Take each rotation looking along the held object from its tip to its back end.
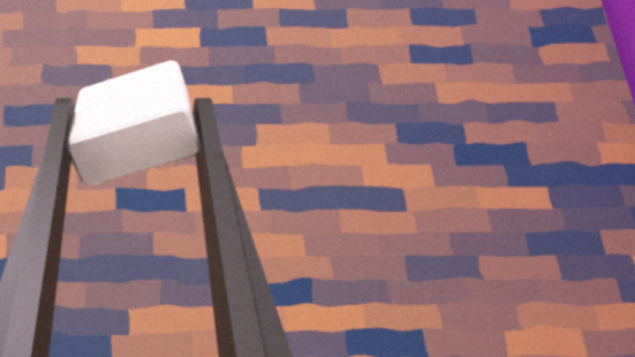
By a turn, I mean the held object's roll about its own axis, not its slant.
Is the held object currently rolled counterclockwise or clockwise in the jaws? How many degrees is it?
Clockwise, 19°

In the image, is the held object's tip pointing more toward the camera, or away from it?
Away
